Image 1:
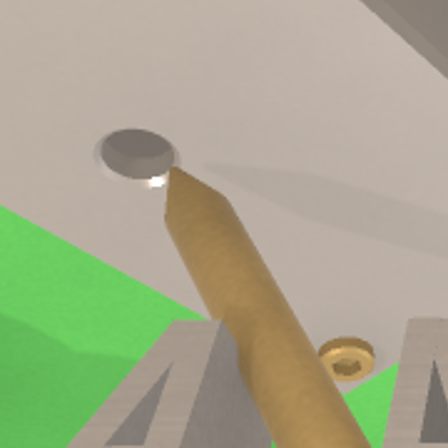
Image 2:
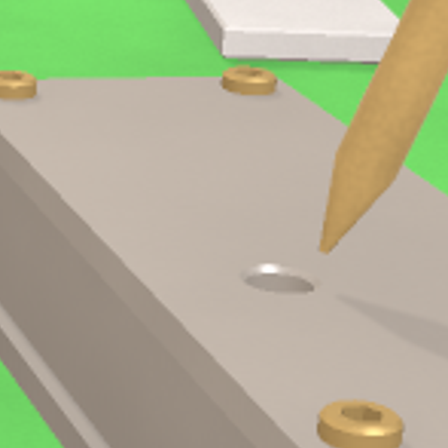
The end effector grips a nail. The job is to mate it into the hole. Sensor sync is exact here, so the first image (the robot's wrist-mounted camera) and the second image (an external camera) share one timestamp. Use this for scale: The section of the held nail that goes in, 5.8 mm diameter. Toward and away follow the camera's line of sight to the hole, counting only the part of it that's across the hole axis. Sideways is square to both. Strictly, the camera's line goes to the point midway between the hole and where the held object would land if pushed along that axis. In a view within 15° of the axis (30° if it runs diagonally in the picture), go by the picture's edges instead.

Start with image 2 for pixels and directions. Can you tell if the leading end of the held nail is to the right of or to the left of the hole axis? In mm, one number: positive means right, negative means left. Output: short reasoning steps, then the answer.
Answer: Tip at [323, 251], hole at [280, 279]
Gap along the axis ≈ 3.0 mm
Pushed straight in, it lands at [320, 283]
Its miss has a component of 40.0 px right
Scale that way ≈ 11.17 px/mm
Offset = 40.0 / 11.17 = 3.6 mm
=> 3.6
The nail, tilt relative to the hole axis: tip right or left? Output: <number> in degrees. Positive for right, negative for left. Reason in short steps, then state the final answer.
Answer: Tip at [323, 251]
20 mm back along its center line: [421, 52]
If it were straight, that would be at [345, 36]
The difference has a component of 77.6 px right
At about 11.55 px/mm, that's 77.6 / 11.55 = 6.7 mm
Its rear end leans asin(6.7 / 20) = 20° that way, so its tip points left
=> -20
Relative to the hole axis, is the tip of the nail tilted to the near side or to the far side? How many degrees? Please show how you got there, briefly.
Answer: If it were straight, the nail would be seen about 72° from end-on
It's seen about 80° from end-on
Its rear end leans 80 - 72 = 8° to the far side, so its tip points to the near side
=> 8° to the near side
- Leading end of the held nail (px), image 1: [174, 170]
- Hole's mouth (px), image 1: [137, 158]
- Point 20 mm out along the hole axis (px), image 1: [128, 320]
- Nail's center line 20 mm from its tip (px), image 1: [236, 285]
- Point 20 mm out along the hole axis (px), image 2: [301, 66]
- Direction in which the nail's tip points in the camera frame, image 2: [-0.39, 0.89, 0.22]
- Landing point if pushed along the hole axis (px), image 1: [174, 148]
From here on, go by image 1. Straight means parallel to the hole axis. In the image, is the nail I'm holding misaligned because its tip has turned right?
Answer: No
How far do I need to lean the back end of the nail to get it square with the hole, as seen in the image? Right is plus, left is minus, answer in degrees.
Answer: -14°
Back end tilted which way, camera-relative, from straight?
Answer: Toward the camera.
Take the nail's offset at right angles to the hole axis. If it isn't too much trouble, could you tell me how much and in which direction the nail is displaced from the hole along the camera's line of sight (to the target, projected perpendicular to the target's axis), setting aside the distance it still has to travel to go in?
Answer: 1.8 mm toward the camera
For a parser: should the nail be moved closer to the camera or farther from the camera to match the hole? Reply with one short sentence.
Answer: It should be moved farther from the camera.
